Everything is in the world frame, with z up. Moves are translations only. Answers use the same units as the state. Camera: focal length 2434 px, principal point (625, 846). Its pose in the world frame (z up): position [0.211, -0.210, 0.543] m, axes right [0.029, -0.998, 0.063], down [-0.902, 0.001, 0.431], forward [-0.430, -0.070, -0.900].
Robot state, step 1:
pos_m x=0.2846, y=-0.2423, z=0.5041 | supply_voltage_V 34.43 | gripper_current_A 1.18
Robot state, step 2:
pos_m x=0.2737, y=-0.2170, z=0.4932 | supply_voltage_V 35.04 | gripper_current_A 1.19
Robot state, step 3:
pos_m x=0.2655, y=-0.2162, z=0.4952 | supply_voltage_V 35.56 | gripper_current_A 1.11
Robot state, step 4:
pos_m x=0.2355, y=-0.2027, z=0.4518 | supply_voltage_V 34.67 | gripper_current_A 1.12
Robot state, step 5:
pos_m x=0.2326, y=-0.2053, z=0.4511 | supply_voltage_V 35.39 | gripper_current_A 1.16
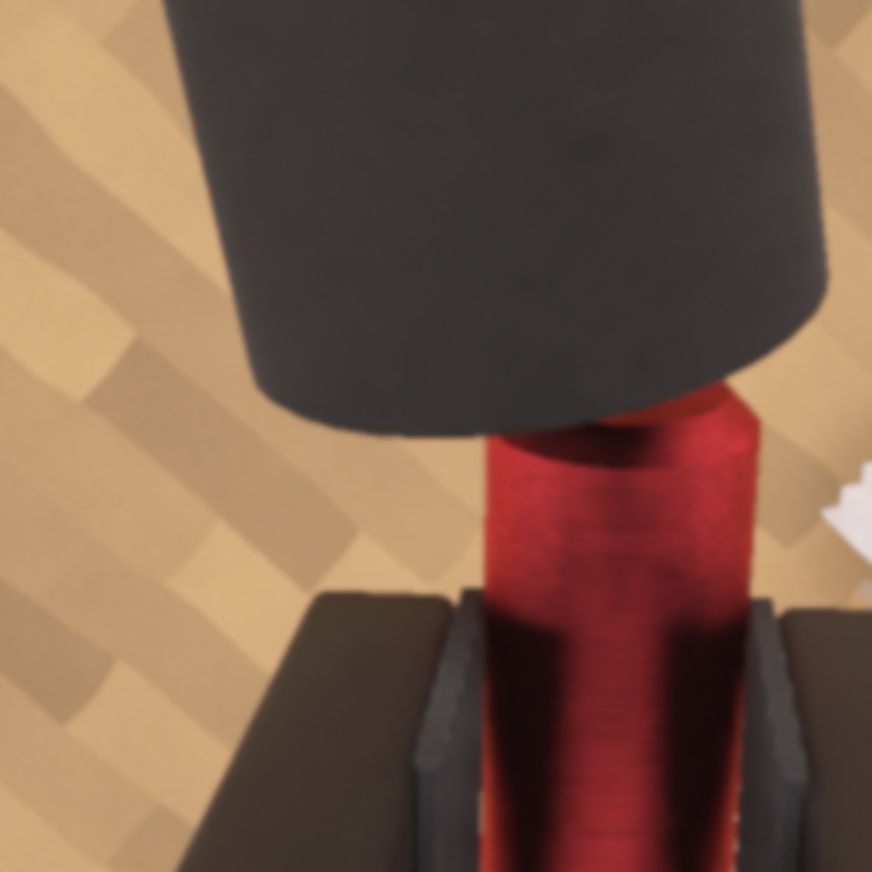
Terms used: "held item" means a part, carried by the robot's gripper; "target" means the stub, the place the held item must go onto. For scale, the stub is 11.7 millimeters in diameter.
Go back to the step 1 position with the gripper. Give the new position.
x=0.2846, y=-0.2423, z=0.5041
